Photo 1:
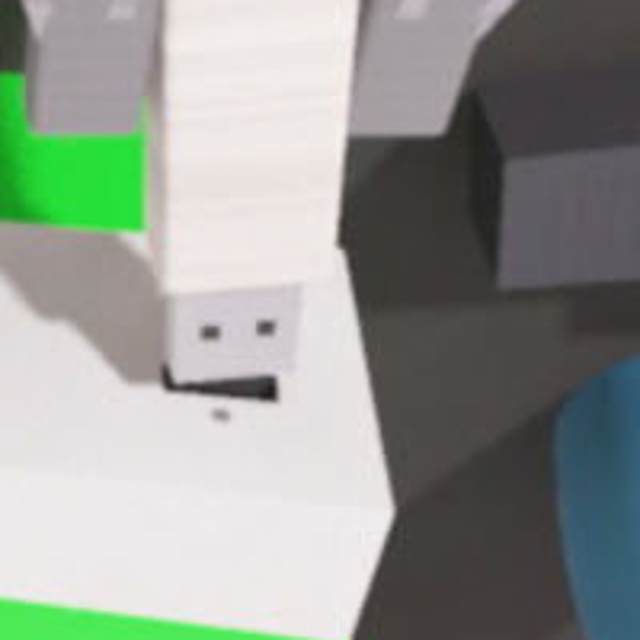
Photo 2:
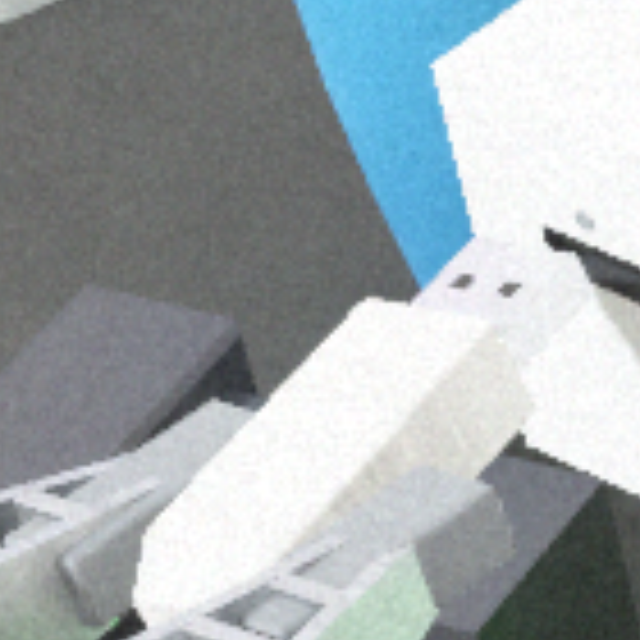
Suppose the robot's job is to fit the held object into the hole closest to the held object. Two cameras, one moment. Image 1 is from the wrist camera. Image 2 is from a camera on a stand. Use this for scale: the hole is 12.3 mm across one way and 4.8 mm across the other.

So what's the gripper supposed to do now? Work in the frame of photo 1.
Tilt the held object's tail end 6.9° right and 5.0° to the near side, pivoting on its tip. Roll it 10.5° clockwise, as seen from its tail end. Move the held object 0.7 mm left and 4.7 mm to the far side. Then push it straight in.
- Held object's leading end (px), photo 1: (230, 365)
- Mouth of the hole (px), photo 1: (220, 383)
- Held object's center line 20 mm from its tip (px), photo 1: (238, 186)
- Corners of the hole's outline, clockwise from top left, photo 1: (161, 362), (277, 374), (281, 404), (161, 392)
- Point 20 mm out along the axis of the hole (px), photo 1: (250, 229)
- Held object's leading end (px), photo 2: (535, 263)
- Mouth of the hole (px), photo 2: (596, 266)
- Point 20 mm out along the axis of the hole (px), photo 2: (437, 388)
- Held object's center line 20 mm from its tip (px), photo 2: (397, 412)
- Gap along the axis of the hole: 6.6 mm
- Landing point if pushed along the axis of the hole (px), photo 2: (587, 224)
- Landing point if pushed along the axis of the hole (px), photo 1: (220, 413)
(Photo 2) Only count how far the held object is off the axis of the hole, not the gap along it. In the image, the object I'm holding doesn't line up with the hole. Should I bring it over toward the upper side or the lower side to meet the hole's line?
lower
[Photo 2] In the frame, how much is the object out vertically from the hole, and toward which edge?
3.4 mm, toward the top edge
